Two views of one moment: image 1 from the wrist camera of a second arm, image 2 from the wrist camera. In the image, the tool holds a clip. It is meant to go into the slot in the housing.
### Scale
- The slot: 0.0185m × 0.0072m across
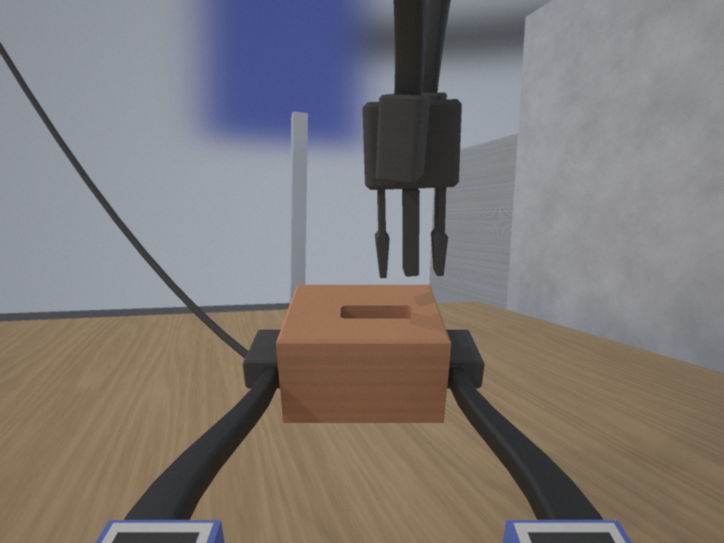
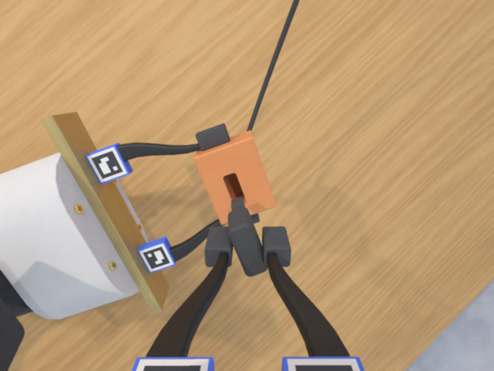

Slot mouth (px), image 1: (376, 311)
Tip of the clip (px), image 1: (410, 273)
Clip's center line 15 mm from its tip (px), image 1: (410, 213)
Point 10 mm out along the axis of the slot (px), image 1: (377, 275)
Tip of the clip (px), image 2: (242, 212)
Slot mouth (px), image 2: (235, 190)
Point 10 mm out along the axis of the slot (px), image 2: (234, 197)
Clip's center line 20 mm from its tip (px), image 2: (244, 229)
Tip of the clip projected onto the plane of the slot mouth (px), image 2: (241, 204)
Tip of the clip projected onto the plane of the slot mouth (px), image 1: (408, 310)
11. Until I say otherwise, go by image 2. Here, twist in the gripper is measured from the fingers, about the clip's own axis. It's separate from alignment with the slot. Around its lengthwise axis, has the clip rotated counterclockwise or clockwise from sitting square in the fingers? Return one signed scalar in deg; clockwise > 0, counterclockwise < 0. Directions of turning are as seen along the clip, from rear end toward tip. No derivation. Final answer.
-20
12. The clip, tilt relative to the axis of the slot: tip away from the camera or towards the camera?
Away
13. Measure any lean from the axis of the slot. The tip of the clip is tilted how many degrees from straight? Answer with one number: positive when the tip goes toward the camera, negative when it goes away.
-3°
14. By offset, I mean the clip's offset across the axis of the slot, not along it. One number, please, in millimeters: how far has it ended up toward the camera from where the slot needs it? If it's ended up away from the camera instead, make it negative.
-7.6 mm
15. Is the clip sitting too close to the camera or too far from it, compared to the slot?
Too far
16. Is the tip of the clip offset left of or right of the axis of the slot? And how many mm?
3.3 mm right
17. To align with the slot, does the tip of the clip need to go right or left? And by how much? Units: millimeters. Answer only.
3.3 mm left
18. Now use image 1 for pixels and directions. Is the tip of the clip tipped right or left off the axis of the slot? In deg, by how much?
2° right
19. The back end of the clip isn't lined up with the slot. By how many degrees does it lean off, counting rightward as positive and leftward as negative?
-2°
